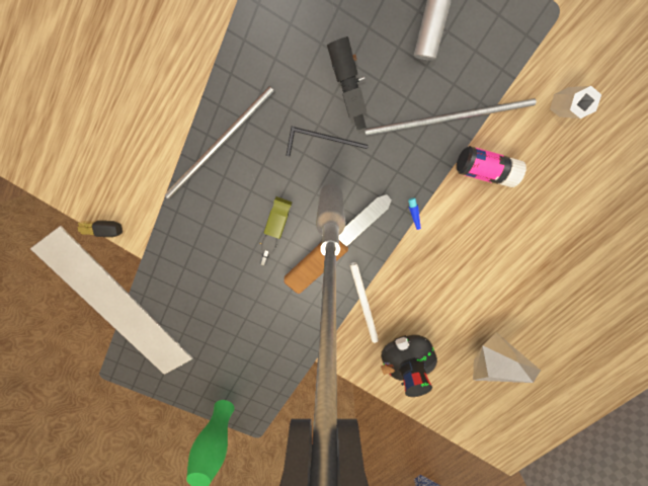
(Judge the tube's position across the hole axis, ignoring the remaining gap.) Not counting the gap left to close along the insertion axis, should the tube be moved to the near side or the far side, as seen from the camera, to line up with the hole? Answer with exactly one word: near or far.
far

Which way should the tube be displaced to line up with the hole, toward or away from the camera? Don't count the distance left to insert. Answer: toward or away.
away
